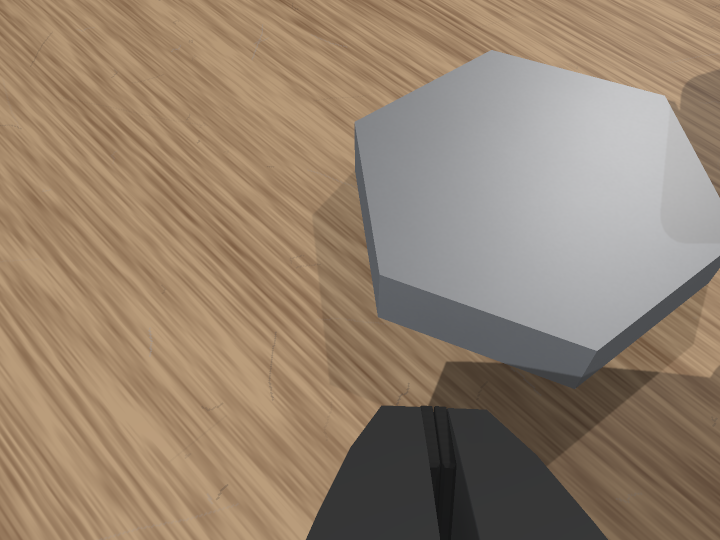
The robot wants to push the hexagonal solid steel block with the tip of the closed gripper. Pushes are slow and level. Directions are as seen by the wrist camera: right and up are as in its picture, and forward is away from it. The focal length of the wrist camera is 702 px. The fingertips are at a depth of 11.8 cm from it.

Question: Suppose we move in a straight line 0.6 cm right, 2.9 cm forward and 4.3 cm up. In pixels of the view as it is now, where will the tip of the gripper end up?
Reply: [445, 208]

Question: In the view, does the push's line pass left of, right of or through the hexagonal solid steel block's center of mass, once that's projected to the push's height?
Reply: Left of it

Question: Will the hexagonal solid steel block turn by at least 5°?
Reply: Yes

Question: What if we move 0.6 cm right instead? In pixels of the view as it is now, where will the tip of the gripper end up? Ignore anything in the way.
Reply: [464, 445]

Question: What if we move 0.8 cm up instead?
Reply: [430, 396]

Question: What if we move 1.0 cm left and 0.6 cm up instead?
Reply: [373, 409]
